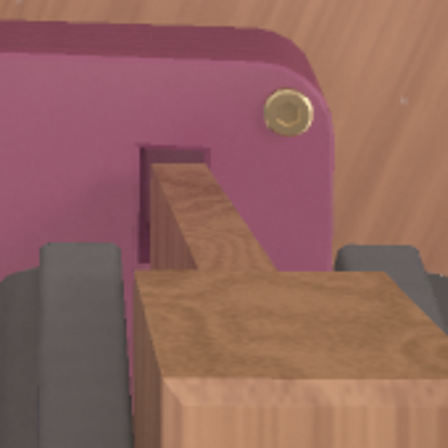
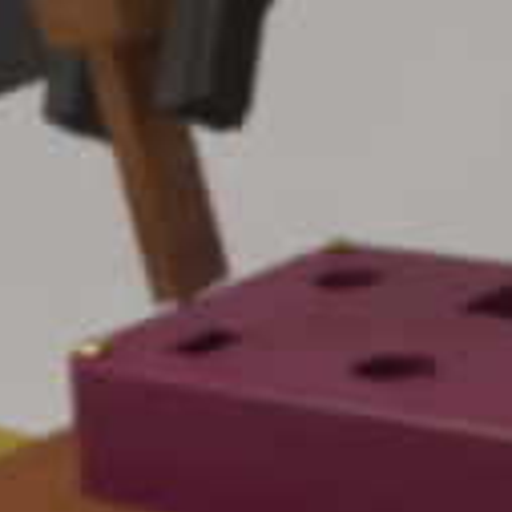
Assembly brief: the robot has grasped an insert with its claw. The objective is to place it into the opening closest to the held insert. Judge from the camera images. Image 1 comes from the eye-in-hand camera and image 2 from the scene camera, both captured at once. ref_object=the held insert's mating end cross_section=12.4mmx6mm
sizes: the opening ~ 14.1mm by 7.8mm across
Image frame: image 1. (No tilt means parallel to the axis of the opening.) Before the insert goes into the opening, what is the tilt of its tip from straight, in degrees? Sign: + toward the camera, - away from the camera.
-6.1°

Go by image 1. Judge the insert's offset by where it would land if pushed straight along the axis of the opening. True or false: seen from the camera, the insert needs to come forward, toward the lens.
False

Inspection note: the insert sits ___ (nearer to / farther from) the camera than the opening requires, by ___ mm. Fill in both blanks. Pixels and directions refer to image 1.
Nearer to, 2 mm

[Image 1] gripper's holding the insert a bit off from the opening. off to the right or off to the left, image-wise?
to the right

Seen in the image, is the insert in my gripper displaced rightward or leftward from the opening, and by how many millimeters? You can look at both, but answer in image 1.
Rightward, 1 mm

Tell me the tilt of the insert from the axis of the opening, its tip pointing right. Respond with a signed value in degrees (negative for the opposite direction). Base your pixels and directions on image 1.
-8.7
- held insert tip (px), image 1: [177, 219]
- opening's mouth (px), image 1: [171, 209]
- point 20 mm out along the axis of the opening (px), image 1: [162, 280]
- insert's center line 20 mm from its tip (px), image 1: [205, 280]
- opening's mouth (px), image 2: [210, 340]
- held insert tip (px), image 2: [193, 291]
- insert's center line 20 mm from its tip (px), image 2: [161, 172]
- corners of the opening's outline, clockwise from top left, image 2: [162, 349], [220, 325], [257, 330], [200, 355]
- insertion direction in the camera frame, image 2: [0.04, 0.99, 0.14]
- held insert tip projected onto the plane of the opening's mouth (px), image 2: [196, 342]
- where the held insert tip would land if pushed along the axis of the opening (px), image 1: [180, 193]
